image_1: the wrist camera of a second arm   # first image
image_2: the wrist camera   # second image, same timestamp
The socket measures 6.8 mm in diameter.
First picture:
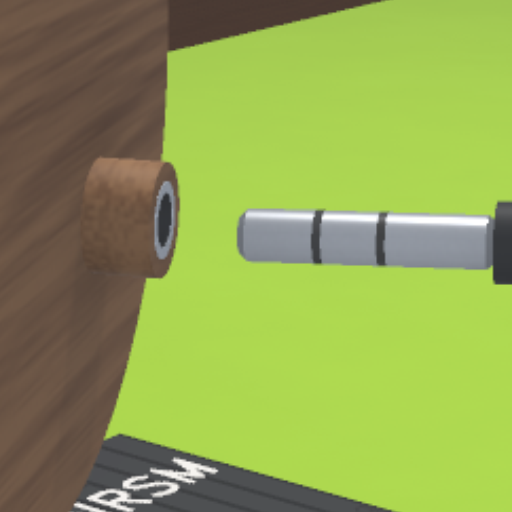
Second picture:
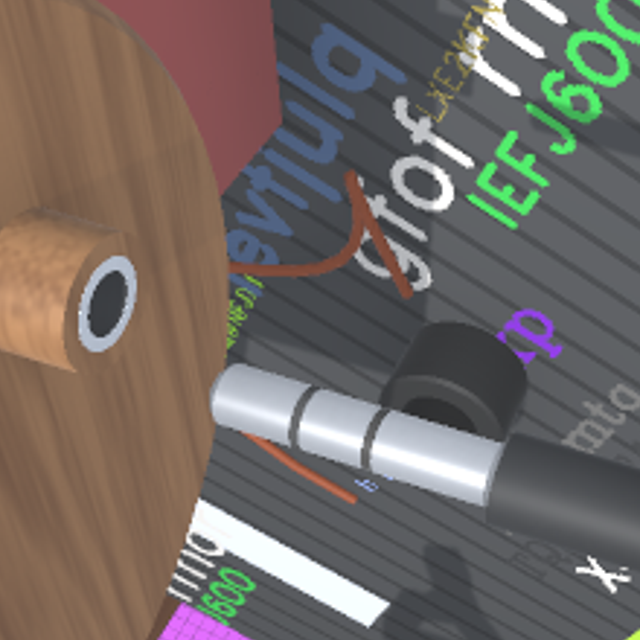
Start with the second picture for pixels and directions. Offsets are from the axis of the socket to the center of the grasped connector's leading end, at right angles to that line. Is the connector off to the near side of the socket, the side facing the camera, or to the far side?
far
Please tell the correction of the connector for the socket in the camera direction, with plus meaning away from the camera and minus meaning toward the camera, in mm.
-4.9 mm
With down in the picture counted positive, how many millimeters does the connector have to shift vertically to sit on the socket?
-5.1 mm
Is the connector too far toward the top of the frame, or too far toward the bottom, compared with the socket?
Too far toward the bottom
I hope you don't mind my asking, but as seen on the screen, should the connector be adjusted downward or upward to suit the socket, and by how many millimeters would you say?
Upward, 5.1 mm
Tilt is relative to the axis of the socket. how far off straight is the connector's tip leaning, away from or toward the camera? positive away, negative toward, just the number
+3°
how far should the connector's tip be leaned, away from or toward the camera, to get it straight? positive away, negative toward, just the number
-3°
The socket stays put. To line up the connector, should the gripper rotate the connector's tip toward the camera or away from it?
Rotate the tip 3° toward the camera.
